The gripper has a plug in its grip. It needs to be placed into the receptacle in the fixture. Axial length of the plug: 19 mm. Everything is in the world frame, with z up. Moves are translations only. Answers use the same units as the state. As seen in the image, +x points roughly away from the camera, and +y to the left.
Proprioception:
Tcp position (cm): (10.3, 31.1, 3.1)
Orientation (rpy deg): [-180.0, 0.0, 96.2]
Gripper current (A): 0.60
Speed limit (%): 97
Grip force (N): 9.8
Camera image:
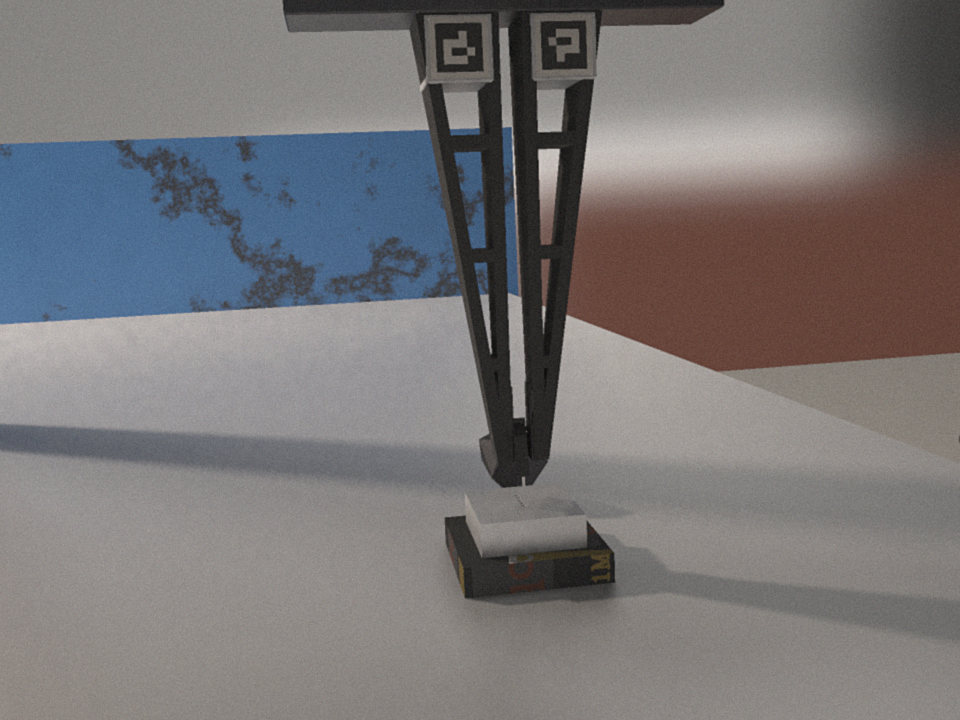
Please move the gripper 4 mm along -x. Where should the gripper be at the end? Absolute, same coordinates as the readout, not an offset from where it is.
(9.9, 31.1, 3.1)

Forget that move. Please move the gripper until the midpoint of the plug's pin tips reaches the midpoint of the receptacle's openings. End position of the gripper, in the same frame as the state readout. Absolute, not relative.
(10.4, 31.2, 2.7)
